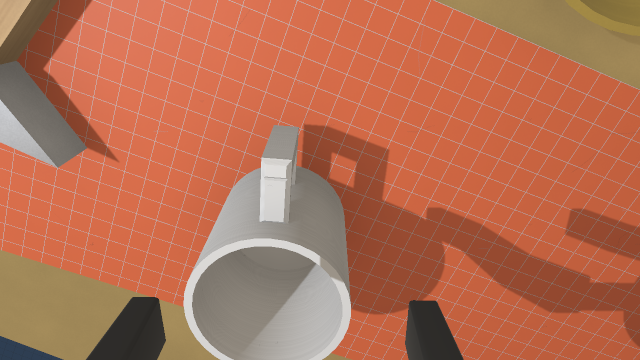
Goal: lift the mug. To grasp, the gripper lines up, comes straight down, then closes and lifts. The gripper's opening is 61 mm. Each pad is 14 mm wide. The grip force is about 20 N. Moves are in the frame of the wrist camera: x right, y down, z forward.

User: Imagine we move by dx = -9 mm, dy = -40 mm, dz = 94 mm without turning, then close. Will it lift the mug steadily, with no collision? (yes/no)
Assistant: yes

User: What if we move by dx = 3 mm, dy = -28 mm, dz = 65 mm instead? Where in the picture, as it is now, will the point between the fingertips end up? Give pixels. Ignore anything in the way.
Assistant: (305, 198)

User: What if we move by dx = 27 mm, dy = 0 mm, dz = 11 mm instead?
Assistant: (384, 309)
